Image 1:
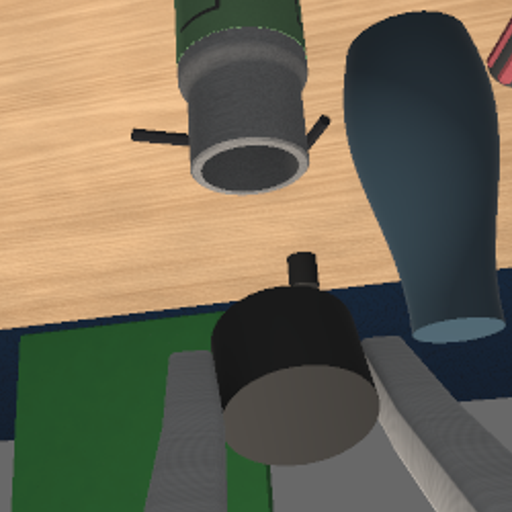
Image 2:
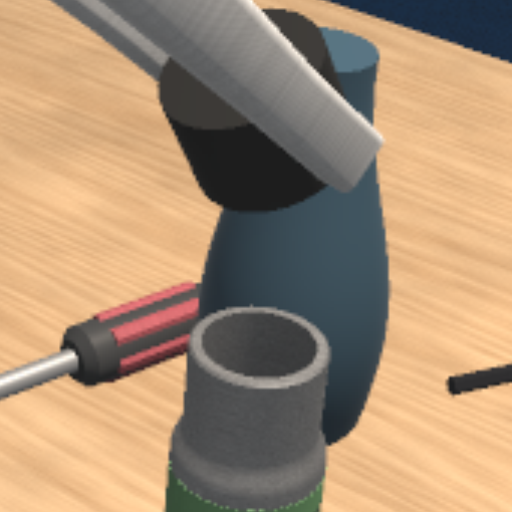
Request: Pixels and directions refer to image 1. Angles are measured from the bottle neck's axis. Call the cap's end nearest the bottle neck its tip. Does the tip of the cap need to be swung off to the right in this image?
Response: Yes.

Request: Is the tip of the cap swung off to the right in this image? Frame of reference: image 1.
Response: No.

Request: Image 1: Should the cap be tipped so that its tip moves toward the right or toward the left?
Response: Its tip should move toward the right.

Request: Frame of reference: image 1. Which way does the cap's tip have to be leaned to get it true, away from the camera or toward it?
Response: Toward

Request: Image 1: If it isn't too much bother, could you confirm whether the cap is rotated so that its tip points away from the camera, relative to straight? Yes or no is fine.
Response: Yes

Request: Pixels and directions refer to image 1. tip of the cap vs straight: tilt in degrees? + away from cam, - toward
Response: +27°

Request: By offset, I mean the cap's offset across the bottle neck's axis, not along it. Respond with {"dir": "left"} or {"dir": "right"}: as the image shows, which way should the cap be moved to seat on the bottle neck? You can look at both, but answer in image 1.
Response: {"dir": "left"}

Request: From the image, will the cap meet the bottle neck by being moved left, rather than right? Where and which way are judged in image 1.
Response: Yes

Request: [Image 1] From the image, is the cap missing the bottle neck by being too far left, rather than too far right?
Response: No

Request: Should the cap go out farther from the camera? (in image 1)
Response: No

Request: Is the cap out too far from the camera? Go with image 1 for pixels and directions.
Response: Yes

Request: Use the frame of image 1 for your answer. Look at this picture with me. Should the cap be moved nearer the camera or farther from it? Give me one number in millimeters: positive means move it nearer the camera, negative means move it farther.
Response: +3.8 mm
